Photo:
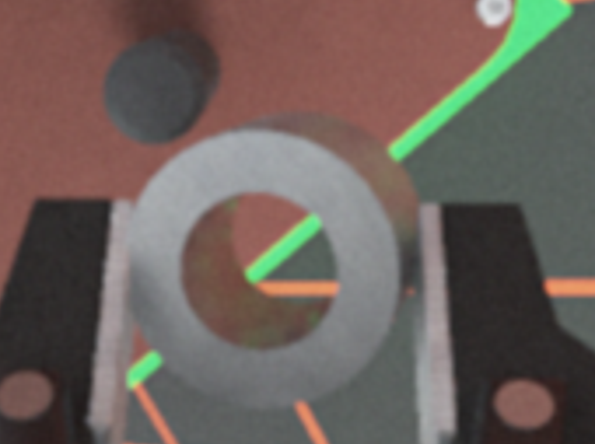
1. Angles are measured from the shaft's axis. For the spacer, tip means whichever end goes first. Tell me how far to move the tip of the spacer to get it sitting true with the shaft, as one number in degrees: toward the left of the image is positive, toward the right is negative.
11°

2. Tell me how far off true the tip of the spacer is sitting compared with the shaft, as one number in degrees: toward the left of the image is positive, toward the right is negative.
-11°

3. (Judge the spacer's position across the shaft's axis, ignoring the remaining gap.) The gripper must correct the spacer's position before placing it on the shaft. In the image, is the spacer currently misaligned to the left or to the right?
To the right

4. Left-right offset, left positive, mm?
-15.5 mm

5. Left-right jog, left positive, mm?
15.5 mm

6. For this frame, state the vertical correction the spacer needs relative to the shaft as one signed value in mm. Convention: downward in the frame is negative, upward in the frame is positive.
+14.0 mm

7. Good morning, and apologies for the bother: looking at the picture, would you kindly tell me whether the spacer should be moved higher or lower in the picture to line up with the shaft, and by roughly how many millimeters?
Higher, by 14.0 mm

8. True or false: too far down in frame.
True
